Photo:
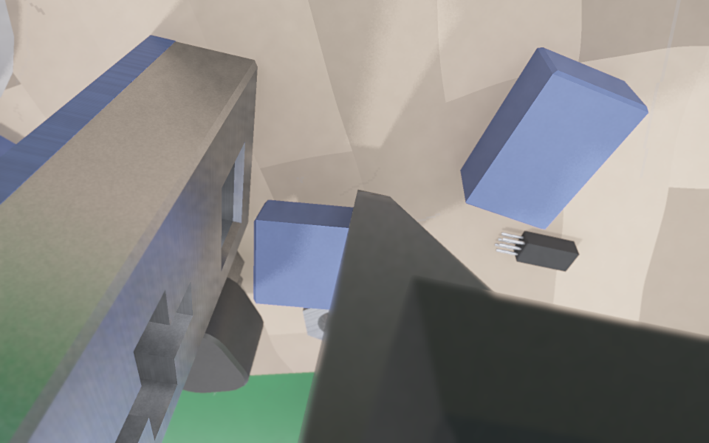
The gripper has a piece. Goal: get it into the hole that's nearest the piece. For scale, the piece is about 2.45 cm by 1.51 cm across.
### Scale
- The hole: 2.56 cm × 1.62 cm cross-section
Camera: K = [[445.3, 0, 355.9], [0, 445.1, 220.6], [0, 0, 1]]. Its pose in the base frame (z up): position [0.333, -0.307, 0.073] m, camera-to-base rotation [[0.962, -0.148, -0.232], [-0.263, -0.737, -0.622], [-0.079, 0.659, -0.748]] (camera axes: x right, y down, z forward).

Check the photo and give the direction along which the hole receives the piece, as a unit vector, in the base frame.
[-0.89, 0.46, 0.00]
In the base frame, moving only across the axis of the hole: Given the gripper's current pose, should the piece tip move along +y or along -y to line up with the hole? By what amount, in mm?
8.2 mm +y
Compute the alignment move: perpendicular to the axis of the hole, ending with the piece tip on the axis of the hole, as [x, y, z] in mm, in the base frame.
[4.2, 8.2, -4.8]
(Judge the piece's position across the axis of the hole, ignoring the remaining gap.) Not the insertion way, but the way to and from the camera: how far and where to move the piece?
3.2 mm closer to the camera
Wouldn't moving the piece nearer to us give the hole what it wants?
Yes
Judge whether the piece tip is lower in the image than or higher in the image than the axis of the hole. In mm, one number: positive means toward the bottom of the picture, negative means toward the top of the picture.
9.8
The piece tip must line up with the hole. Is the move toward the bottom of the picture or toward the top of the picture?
Up
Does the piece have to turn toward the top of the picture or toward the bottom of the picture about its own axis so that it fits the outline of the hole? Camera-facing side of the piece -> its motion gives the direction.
Down
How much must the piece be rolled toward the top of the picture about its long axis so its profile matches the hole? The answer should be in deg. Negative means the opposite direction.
-19
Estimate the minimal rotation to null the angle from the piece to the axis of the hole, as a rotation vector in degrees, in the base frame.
[-1, -2, -7]
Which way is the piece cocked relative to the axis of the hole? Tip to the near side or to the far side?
Far side
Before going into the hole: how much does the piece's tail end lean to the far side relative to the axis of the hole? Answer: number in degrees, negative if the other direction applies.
-4
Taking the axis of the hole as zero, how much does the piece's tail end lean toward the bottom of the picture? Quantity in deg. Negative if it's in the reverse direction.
-7
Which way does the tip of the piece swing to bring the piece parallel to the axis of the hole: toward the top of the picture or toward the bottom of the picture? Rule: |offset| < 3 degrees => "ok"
Up
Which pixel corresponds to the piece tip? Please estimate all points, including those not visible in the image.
[259, 250]
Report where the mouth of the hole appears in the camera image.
[232, 207]
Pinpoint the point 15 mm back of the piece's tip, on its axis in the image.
[313, 255]
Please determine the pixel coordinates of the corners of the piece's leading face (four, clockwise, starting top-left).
[264, 203], [263, 274], [253, 299], [253, 221]
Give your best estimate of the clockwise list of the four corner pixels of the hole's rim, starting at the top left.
[242, 152], [239, 222], [223, 261], [224, 189]
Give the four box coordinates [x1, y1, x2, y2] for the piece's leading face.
[253, 203, 264, 299]
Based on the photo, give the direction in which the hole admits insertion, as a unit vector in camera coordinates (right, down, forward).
[-0.98, -0.20, -0.08]
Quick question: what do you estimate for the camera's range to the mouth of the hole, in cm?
12.4 cm
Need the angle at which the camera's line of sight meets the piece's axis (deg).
79
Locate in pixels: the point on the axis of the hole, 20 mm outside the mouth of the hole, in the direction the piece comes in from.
[306, 223]
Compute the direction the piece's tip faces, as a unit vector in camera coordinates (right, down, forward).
[-1.00, -0.09, -0.02]
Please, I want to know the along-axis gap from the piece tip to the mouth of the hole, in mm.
8.8
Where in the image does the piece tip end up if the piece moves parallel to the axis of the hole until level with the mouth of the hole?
[227, 243]
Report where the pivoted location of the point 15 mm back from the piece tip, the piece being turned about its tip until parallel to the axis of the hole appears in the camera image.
[312, 261]
